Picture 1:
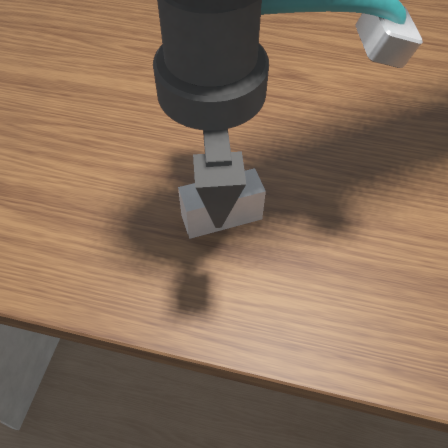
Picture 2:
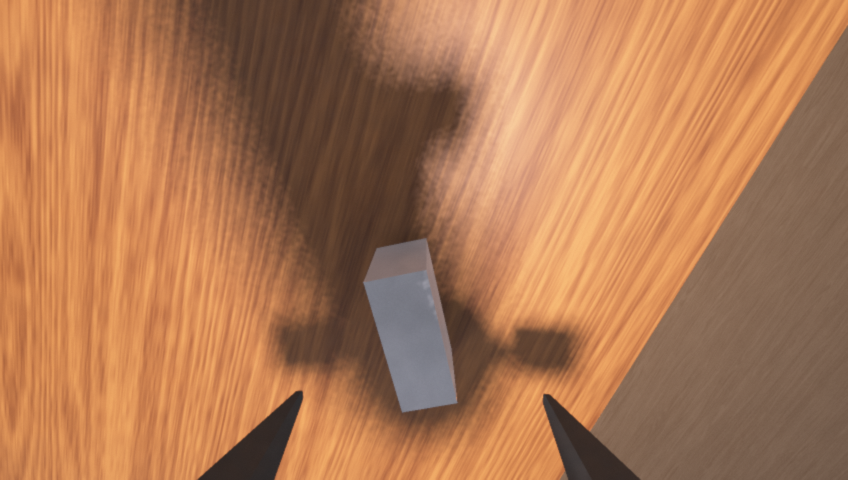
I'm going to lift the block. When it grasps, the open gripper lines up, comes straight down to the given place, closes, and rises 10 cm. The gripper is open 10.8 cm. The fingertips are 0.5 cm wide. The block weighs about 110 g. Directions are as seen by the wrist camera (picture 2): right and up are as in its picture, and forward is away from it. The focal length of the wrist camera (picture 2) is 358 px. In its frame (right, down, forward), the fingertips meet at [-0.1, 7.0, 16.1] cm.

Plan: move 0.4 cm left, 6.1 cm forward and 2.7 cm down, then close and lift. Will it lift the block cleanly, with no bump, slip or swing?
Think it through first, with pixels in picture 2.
Open fingertips: [328, 394] and [503, 397]
Their height above the table: 2.5 cm
Way in: clear.
Between the pads: nothing. They close 0.8 cm to the side of it.
Answer: No

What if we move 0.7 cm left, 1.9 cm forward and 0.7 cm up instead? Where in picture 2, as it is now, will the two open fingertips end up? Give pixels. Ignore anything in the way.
[302, 365] and [517, 367]

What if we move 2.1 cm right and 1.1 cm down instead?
[348, 418] and [588, 421]

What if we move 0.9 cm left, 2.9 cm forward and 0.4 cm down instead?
[304, 378] and [507, 381]

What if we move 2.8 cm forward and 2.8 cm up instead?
[320, 318] and [525, 321]

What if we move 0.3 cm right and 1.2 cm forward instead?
[317, 383] and [540, 386]

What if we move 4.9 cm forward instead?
[331, 358] and [515, 360]
